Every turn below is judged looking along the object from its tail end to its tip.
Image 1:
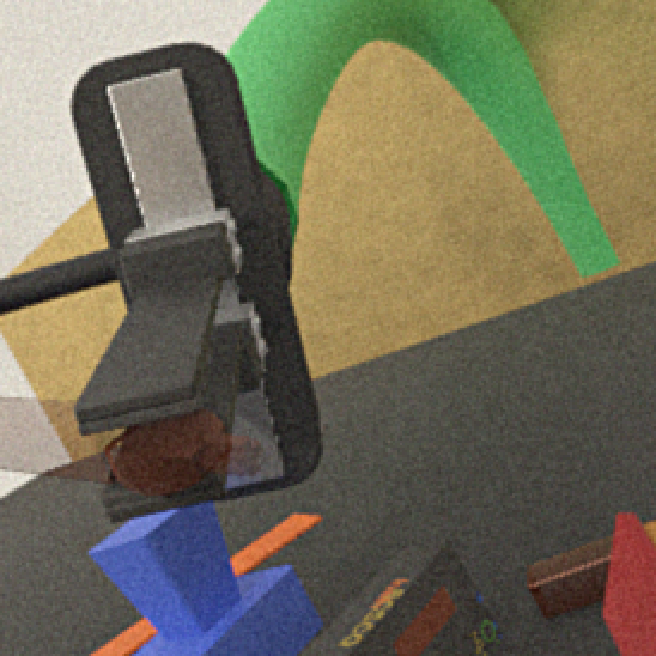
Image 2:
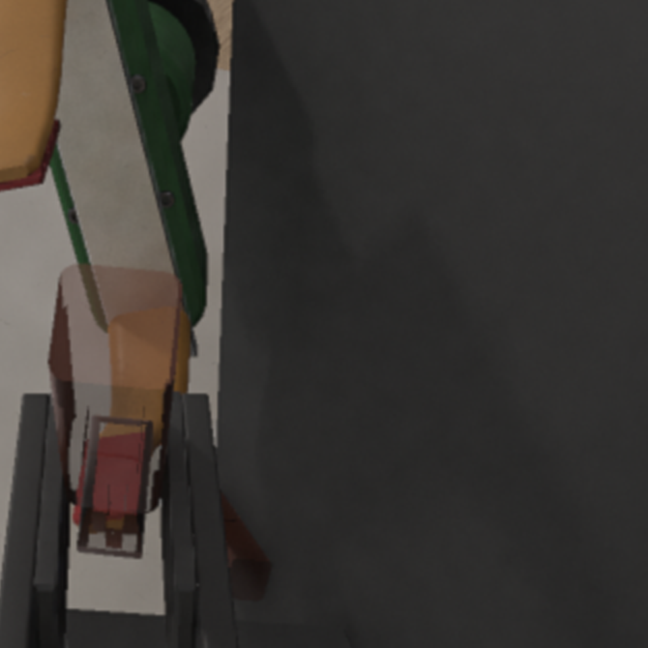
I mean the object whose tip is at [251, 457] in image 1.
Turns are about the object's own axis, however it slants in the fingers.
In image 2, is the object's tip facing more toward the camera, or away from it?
Away
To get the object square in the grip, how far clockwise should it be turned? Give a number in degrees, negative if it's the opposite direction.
-6
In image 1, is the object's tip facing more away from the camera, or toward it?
Toward
